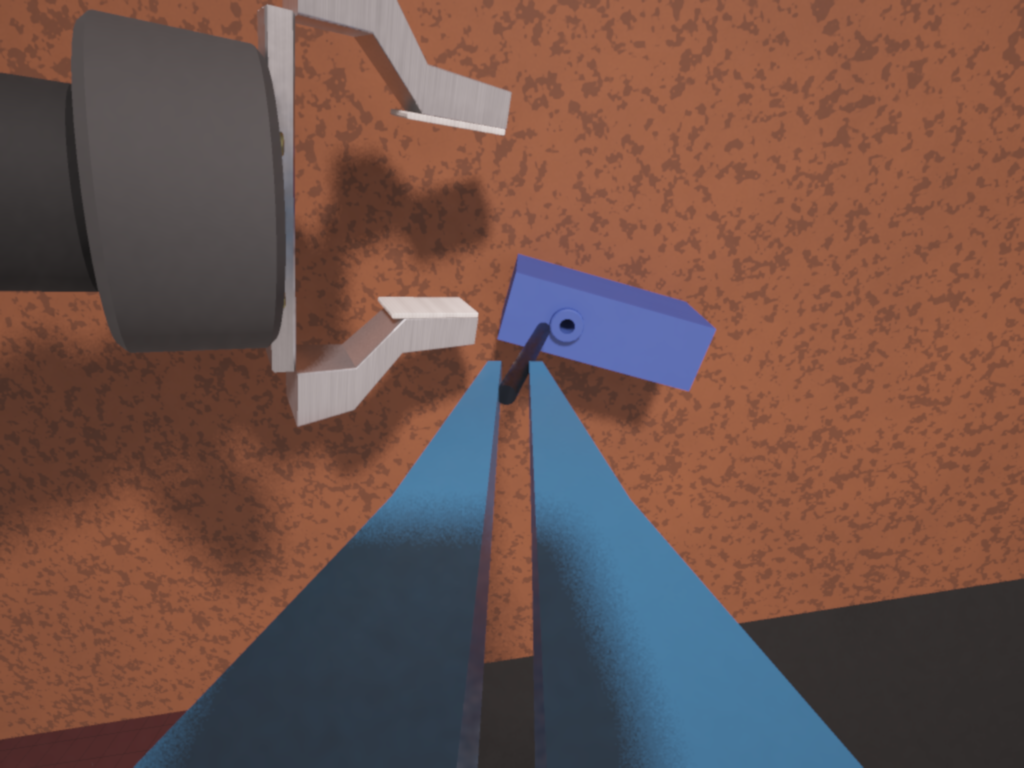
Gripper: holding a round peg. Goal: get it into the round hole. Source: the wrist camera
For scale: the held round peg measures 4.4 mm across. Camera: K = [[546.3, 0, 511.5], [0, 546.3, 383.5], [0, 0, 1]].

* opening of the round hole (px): (567, 326)
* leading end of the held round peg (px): (543, 329)
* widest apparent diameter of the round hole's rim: 16 px
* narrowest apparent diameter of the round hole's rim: 15 px
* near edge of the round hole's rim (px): (566, 319)
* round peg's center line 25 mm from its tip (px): (529, 352)
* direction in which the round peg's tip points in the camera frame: [0.19, -0.34, 0.92]
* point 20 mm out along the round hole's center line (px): (572, 346)
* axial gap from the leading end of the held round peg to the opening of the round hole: 7.4 mm
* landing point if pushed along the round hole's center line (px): (542, 322)

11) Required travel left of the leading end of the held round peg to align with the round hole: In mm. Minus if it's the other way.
-7.4

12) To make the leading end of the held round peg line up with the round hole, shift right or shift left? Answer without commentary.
right

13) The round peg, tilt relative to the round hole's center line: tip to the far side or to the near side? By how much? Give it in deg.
4° to the far side

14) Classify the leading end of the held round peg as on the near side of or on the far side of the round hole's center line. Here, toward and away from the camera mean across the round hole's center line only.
near side

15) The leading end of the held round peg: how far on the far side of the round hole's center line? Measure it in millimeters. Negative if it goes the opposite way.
-2.6
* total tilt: 10°
